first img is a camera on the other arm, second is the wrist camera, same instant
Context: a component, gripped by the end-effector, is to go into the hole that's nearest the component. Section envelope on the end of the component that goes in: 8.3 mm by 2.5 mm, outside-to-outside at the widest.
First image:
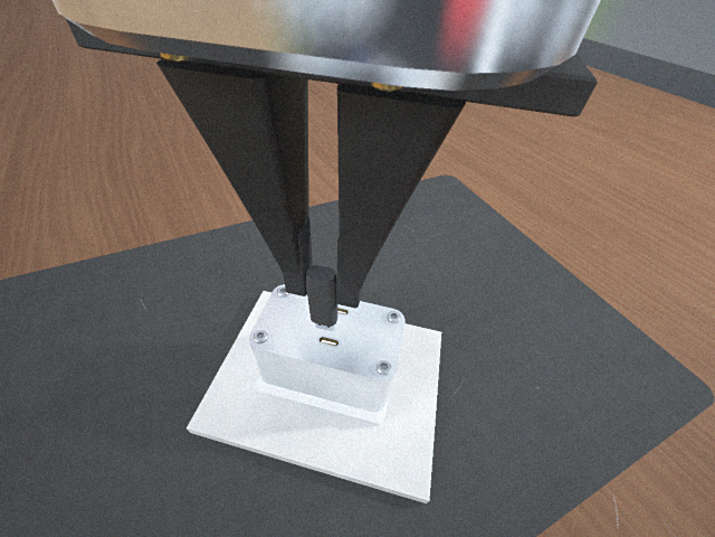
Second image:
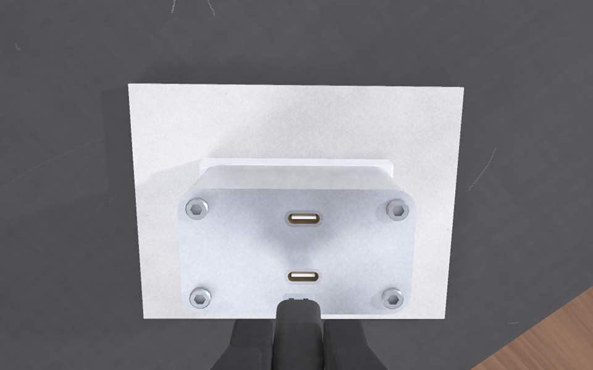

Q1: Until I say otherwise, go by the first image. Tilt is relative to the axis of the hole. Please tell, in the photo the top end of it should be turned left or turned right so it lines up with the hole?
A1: right

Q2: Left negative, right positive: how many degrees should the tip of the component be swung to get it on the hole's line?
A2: -2°

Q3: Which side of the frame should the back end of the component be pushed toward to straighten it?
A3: Right

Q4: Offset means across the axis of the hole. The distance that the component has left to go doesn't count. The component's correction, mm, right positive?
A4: 1.6 mm

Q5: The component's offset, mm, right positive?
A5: -1.6 mm

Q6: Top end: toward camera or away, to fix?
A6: away
